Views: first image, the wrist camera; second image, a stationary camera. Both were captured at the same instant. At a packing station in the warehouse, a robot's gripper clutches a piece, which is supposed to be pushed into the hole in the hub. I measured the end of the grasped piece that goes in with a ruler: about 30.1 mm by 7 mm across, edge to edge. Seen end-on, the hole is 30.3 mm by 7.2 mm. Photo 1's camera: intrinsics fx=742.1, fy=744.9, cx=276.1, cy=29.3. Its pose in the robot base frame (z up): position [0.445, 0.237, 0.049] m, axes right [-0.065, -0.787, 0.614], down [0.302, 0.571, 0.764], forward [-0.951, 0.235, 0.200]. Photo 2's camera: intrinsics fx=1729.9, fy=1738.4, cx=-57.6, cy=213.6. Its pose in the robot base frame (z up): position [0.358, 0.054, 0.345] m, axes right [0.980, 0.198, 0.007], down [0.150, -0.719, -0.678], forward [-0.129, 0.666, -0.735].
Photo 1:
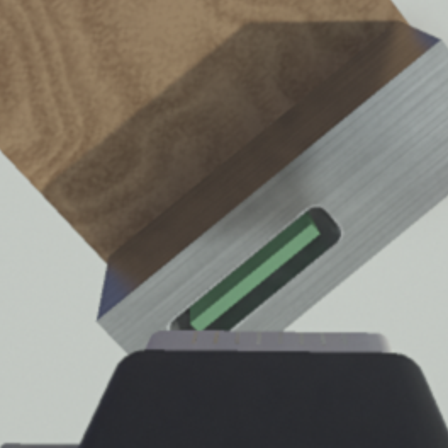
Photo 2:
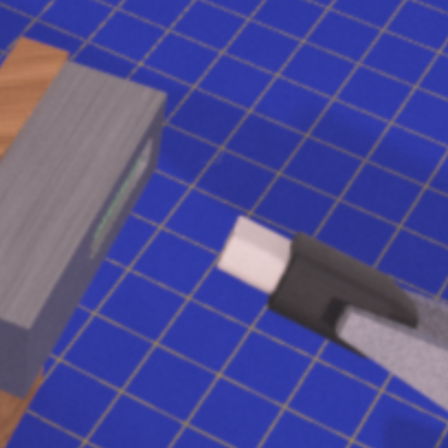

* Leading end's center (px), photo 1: (269, 358)
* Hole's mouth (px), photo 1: (255, 280)
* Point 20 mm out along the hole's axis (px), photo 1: (273, 356)
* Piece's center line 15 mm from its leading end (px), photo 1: (268, 422)
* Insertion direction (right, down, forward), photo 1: [-0.14, -0.15, 0.98]
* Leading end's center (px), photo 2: (228, 240)
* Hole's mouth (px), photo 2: (122, 197)
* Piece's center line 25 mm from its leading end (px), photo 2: (347, 300)
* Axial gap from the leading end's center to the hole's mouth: 22.2 mm
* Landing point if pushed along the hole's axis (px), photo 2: (121, 202)
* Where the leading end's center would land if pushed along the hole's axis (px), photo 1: (250, 274)
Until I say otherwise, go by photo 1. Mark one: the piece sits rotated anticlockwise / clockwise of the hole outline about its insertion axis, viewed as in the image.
clockwise
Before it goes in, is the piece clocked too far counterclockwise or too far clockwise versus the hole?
clockwise
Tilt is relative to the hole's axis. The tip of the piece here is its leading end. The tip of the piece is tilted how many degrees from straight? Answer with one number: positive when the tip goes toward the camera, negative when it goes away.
-10°
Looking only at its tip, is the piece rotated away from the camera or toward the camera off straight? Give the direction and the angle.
Away from the camera, 10°
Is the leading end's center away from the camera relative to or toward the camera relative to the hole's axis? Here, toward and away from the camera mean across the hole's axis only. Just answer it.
Toward
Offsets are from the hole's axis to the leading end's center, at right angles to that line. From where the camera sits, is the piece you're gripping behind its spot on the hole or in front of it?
In front
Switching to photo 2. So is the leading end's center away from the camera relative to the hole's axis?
Yes
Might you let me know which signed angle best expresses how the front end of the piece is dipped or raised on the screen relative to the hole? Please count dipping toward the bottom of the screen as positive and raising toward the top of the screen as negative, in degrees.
-7°
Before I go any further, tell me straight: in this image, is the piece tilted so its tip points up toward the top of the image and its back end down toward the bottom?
Yes
